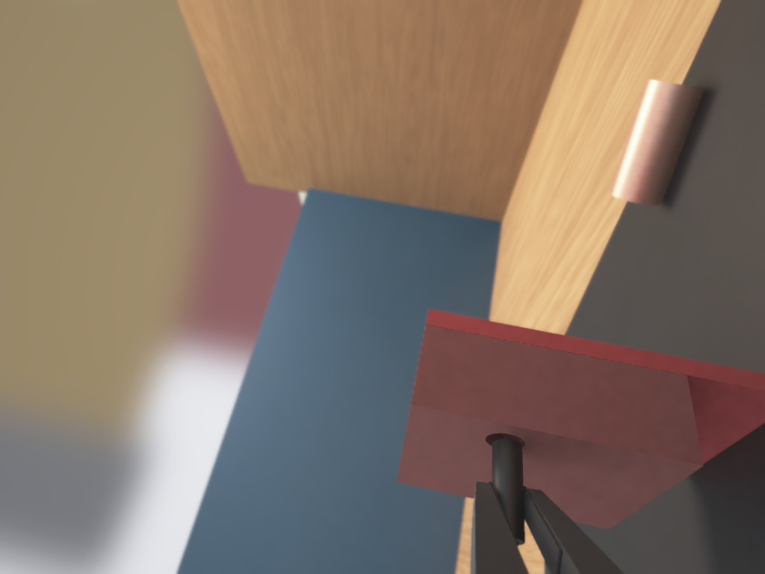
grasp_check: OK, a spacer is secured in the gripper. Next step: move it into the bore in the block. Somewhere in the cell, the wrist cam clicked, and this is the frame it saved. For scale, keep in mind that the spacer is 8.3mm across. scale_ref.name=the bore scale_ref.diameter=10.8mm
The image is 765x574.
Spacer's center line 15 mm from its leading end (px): (507, 499)
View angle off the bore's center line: 66°
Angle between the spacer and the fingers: 51°
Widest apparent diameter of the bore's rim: 40 px
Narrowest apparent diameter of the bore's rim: 16 px
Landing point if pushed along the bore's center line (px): (507, 443)
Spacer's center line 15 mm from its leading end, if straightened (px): (503, 498)
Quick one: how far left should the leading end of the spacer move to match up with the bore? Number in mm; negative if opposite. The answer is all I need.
0.6
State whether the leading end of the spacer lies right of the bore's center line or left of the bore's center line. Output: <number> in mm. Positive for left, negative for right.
-0.6
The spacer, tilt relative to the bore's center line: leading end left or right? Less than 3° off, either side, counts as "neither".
Left
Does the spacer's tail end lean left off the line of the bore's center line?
No
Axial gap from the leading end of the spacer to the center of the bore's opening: 0.5 mm
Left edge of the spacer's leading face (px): (492, 443)
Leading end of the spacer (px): (507, 444)
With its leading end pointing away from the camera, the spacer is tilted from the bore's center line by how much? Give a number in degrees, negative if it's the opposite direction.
-2
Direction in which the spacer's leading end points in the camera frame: [0.13, -0.78, 0.61]
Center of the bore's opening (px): (505, 441)
